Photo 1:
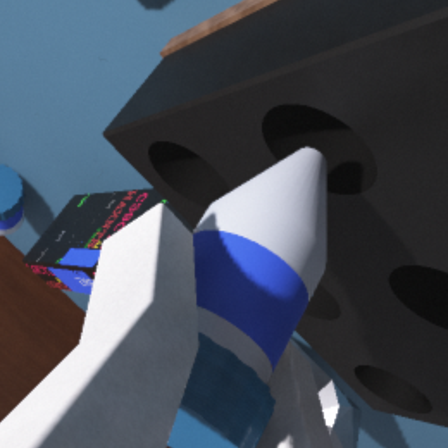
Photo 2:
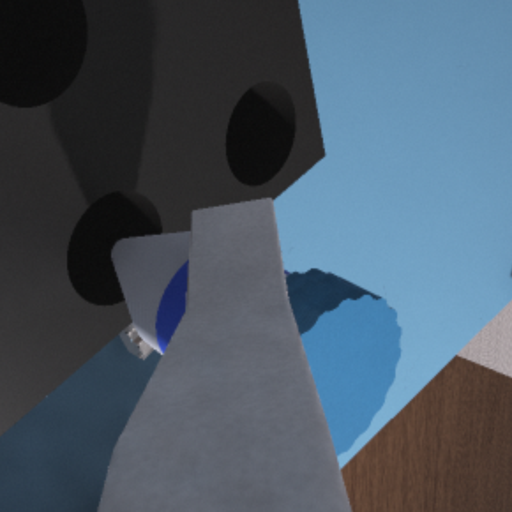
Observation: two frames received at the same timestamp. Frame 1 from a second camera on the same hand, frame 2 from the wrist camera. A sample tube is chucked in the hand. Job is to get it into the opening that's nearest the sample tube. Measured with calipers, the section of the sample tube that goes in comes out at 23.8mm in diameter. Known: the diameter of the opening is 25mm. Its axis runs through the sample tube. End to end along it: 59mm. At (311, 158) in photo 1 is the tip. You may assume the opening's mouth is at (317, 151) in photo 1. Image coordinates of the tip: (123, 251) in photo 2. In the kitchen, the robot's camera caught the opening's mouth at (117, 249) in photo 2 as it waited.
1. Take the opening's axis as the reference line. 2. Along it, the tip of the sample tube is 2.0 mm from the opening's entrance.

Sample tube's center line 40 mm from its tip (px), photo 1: (217, 324)
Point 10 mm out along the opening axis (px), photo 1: (291, 189)
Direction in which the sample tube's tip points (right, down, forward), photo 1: [0.49, -0.76, 0.42]
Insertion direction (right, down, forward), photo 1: [0.55, -0.77, 0.32]
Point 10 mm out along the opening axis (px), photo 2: (148, 263)
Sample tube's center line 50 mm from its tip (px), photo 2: (293, 360)
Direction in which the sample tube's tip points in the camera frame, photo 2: [-0.61, -0.35, 0.71]
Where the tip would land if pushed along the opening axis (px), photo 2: (117, 249)
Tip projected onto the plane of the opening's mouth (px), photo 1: (316, 151)
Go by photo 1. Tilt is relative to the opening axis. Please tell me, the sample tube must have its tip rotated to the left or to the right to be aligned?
To the right.
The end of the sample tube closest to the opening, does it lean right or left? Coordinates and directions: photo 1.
It leans left.
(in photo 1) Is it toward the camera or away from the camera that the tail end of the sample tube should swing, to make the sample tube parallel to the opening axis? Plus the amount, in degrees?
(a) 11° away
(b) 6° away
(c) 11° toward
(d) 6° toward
b
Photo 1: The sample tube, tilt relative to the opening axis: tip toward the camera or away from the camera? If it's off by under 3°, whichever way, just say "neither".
Away
